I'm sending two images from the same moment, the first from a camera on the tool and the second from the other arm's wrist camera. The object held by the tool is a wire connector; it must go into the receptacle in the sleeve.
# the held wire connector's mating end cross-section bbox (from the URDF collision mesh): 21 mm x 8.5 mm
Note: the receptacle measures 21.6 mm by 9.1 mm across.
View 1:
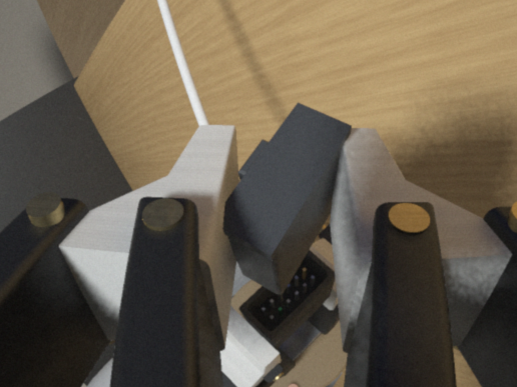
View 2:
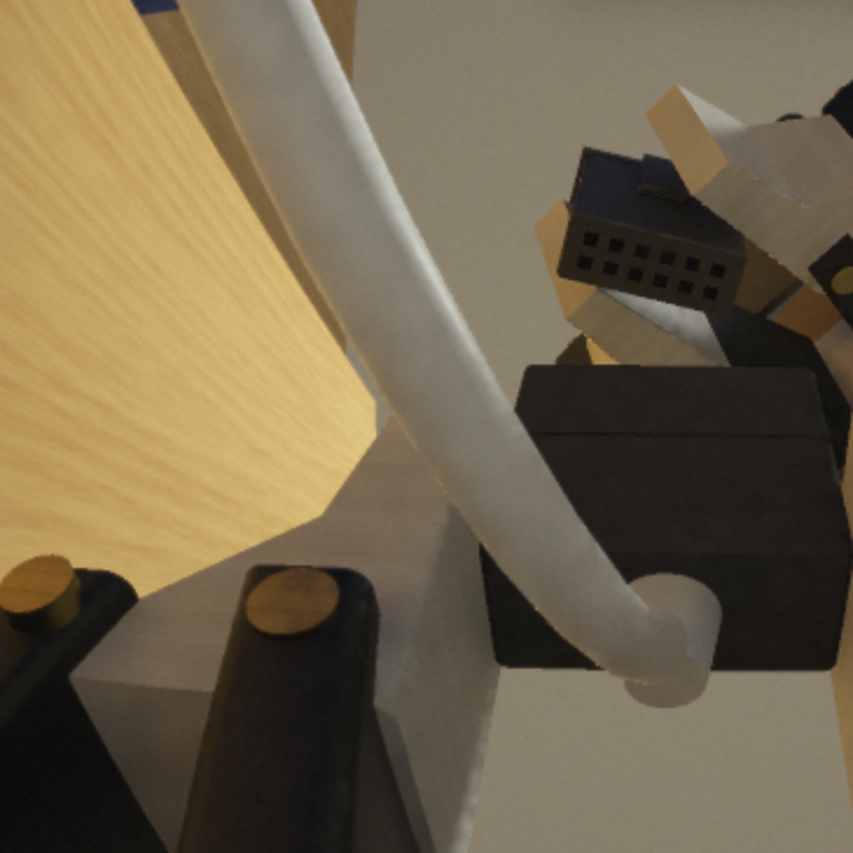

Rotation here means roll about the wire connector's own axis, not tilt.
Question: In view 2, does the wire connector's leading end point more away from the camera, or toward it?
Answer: Toward

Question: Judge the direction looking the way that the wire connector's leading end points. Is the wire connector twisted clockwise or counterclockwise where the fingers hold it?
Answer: Clockwise

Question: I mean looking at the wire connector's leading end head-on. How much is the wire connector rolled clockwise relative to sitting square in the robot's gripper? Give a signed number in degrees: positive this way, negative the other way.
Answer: -29

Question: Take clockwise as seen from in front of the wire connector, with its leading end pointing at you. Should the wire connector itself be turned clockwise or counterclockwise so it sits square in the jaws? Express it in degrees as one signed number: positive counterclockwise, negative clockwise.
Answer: -29

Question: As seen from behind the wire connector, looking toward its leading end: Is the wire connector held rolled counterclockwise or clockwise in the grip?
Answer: Clockwise
